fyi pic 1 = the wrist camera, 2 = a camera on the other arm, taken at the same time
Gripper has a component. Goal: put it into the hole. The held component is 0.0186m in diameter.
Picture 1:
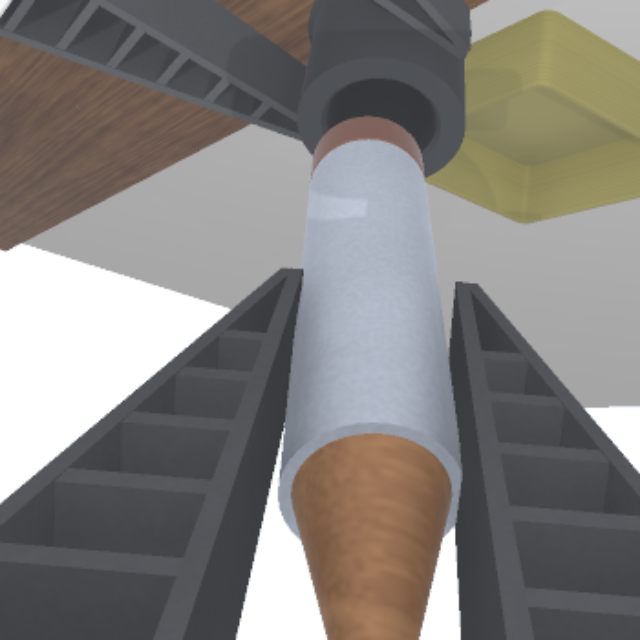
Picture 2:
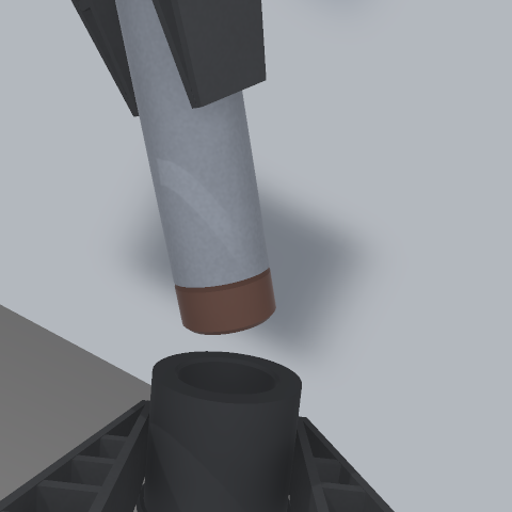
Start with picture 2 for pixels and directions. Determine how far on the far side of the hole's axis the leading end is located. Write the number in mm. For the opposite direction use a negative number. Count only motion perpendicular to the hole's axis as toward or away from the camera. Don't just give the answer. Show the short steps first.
Picture 2: leading end at (229, 318), hole at (227, 374)
Picture 1: leading end at (367, 163), hole at (380, 125)
Let g be the gap along the axis, d the offset away from picture 2's camera, and s the offset to the right in picture 2
s ≈ -0.5 mm
In picture 2 it looks 10.8 mm out along the axis: 0.94 g + 0.33 d = 10.8
In picture 1 it looks -1.6 mm across the axis (right is positive): 0.82 d - 0.57 s = -1.6
Solving: g = 12.3 mm, d = -2.3 mm
=> -2.3

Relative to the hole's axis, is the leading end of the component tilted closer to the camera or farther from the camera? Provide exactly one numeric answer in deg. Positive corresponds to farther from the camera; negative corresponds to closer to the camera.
6

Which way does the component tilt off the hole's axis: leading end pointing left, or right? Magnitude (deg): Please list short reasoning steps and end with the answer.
Leading end at (229, 318)
30 mm back along its center line: (201, 164)
If it were straight, that would be at (244, 162)
The difference has a component of 41.5 px left
At about 5.43 px/mm, that's 41.5 / 5.43 = 7.6 mm
Its tail end leans asin(7.6 / 30) = 15° that way, so its leading end points right
=> Right, 15°

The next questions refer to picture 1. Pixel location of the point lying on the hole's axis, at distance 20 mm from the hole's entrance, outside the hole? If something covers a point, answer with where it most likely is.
(373, 204)

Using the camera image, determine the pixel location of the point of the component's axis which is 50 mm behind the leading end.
(370, 359)

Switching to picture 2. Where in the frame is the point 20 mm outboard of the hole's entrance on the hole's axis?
(236, 278)

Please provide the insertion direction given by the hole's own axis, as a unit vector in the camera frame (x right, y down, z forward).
[-0.08, 0.98, 0.18]

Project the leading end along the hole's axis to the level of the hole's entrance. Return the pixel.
(224, 377)

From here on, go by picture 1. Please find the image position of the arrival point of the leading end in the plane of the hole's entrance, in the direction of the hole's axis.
(372, 117)
